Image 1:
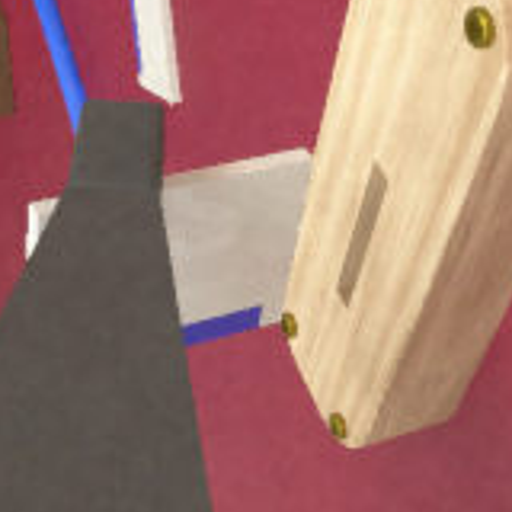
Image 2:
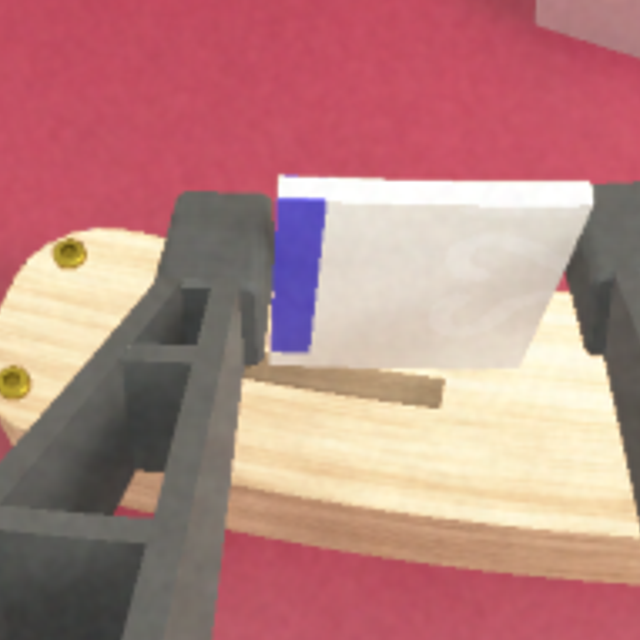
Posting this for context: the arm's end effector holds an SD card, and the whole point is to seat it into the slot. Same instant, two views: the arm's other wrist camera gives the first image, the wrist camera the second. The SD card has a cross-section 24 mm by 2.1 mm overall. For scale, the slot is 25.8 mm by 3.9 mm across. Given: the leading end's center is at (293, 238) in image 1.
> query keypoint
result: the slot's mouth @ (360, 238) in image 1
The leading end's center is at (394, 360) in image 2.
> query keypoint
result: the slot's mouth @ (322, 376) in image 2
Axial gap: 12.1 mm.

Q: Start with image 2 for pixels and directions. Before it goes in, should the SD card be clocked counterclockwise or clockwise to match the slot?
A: clockwise
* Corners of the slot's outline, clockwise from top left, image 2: (209, 341), (446, 378), (440, 409), (200, 370)
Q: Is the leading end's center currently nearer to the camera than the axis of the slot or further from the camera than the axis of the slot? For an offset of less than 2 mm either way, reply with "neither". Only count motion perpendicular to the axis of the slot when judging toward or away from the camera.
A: Nearer
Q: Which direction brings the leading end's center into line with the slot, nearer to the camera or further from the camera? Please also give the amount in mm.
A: 5.1 mm further
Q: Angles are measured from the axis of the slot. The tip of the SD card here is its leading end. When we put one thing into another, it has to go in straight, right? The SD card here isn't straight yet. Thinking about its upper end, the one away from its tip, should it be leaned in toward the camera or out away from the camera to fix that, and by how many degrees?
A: Out away from the camera, 6 degrees.
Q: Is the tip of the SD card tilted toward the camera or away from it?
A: away
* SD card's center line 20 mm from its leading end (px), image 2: (419, 265)
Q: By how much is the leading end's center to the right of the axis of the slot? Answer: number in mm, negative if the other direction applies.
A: 7.3
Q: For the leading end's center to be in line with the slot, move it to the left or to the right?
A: Left
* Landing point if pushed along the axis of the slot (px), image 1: (385, 216)
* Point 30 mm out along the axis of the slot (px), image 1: (131, 293)
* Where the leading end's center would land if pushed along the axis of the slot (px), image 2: (393, 415)
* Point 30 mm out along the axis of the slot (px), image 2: (309, 214)
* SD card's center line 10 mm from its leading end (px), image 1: (216, 257)
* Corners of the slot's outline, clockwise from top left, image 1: (374, 157), (388, 181), (347, 310), (335, 288)
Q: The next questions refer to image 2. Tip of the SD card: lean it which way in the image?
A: Right
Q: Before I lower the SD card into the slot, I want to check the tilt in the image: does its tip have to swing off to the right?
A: Yes
